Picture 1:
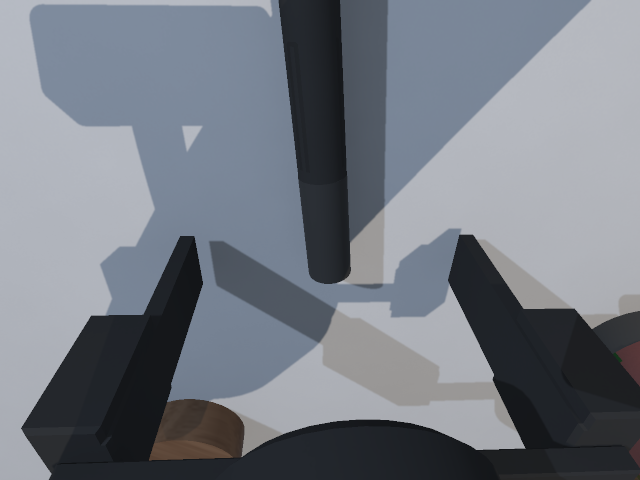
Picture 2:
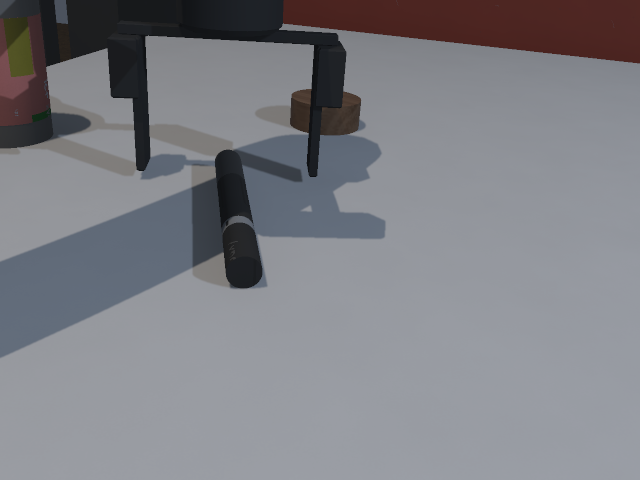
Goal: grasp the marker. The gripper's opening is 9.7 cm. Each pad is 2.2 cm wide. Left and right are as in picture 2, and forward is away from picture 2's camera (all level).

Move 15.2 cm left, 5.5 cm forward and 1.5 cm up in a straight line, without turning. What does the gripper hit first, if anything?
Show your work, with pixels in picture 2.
Path of the gripper's tip: [228, 168] to [11, 103]
Height above the table: 0.6 cm to 2.1 cm
After 7.3 cm, a finger hits the bottle at [13, 3].
Answer: The bottle
